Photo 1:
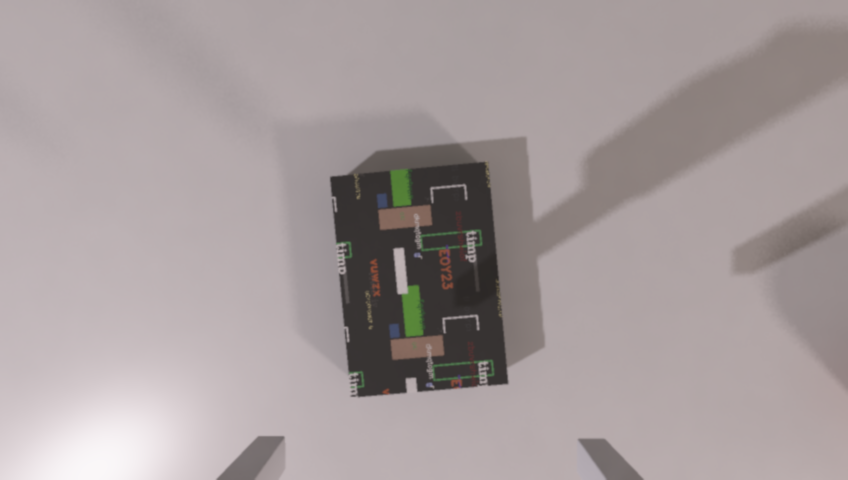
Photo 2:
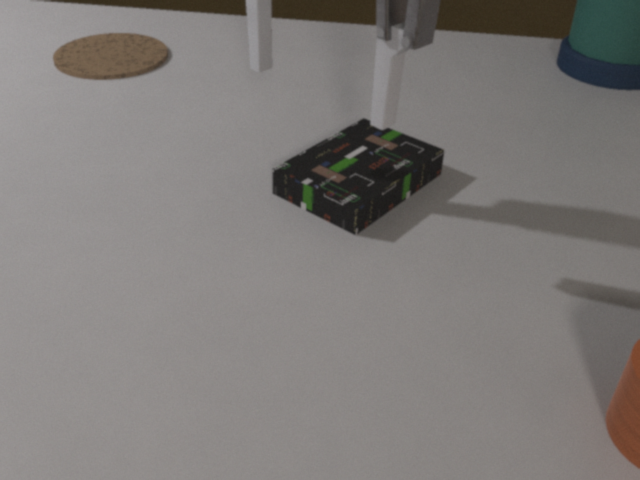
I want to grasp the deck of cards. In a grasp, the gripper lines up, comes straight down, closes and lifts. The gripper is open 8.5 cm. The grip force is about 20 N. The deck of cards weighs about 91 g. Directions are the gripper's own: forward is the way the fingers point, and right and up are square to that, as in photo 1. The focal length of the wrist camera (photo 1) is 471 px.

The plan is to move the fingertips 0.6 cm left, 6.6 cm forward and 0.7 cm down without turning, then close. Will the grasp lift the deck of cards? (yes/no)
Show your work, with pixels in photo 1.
Open fingertips: (318, 398) and (515, 400)
Their height above the table: 1.2 cm
Way in: clear.
The fingers overlap it by 0.7 cm from their tips.
They meet a corner or a slope.
That's too steep for friction to hold.
Answer: no
